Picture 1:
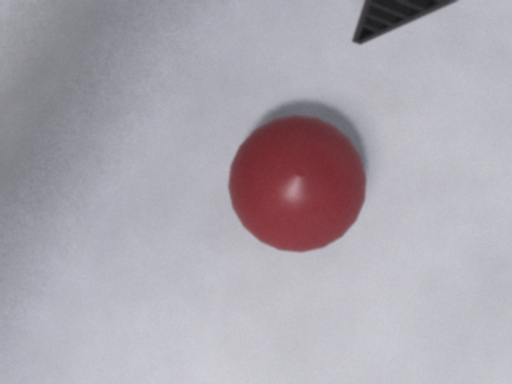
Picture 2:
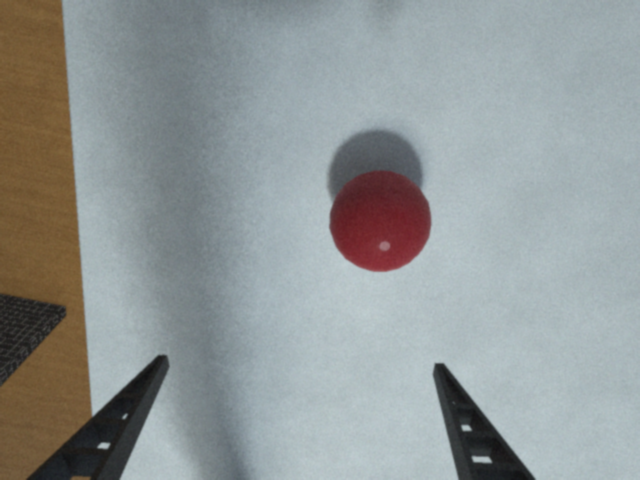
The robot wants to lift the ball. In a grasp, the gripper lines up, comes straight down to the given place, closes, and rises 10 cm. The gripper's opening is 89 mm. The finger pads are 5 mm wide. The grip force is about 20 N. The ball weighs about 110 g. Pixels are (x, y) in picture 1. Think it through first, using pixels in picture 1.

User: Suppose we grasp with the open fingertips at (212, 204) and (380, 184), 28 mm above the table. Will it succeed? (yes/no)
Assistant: Way in: clear.
The fingers overlap it by 43 mm from their tips.
Width at the pads: 70 mm
Once gripped, the pads press on it head-on.
Weight: about 110 g
Center of mass: (297, 183), 4 mm horizontally from the middle of where it's gripped
The pads can hold that.
Answer: yes
